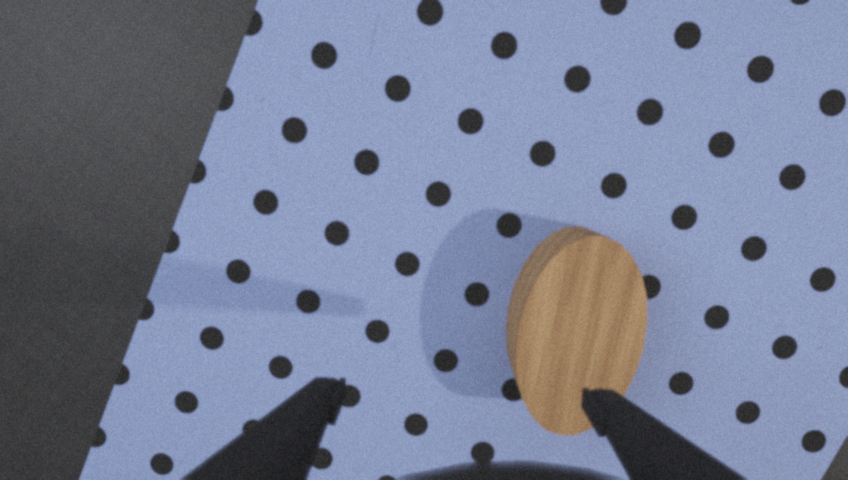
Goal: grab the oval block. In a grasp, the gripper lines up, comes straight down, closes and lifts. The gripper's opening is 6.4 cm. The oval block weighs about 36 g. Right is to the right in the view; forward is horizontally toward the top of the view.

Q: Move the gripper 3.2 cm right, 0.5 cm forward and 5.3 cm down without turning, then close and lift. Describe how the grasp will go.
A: It's held firmly, and lifts cleanly.
